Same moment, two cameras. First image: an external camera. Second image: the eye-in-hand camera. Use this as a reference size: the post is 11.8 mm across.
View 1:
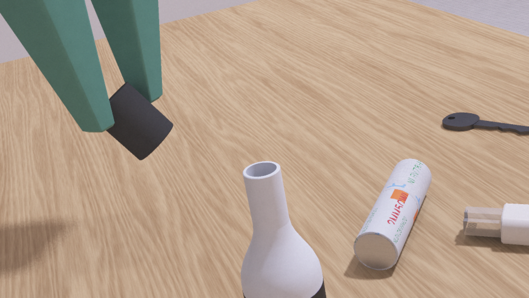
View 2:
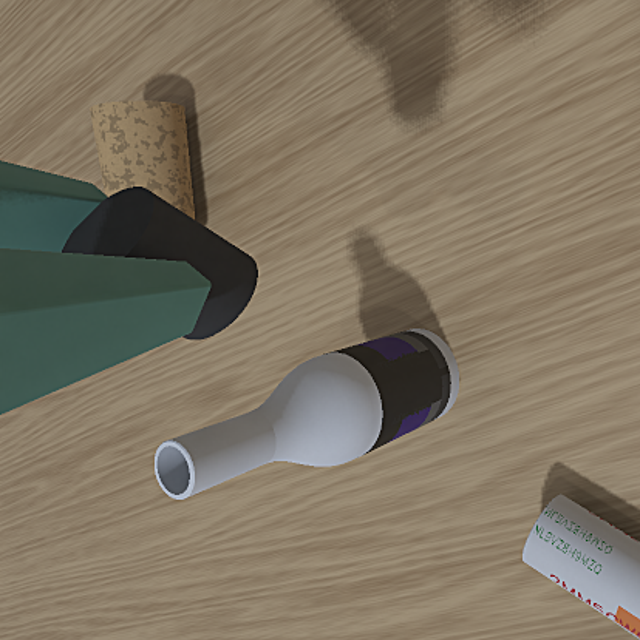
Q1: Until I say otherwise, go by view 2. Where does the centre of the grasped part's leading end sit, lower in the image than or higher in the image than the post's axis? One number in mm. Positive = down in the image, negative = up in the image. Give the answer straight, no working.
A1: -28.5

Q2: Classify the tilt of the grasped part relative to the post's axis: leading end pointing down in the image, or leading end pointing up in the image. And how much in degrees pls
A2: Down, 33°

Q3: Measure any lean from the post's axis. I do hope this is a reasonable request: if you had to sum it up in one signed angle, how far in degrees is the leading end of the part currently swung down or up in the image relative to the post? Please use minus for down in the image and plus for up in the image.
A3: -33°

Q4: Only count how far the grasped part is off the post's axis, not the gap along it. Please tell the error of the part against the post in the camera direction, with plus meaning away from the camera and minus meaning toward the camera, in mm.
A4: -31.5 mm

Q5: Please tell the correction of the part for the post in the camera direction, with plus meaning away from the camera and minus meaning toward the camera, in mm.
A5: +31.5 mm

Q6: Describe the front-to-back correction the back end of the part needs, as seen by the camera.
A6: Leaning away from the camera

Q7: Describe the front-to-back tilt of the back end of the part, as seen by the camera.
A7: Leaning toward the camera
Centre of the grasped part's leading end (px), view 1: (156, 142)
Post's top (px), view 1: (261, 169)
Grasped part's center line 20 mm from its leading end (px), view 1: (112, 102)
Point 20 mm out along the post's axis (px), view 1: (250, 109)
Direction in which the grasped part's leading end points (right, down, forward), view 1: [0.70, 0.66, 0.27]
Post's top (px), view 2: (173, 470)
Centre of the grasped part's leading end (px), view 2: (218, 295)
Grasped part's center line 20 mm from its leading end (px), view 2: (112, 236)
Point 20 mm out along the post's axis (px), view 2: (55, 515)
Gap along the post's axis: 4.8 mm
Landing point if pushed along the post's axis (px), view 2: (242, 291)
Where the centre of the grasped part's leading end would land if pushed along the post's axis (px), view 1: (159, 154)

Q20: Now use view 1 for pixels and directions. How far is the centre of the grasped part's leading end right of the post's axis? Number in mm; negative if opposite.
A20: -31.0
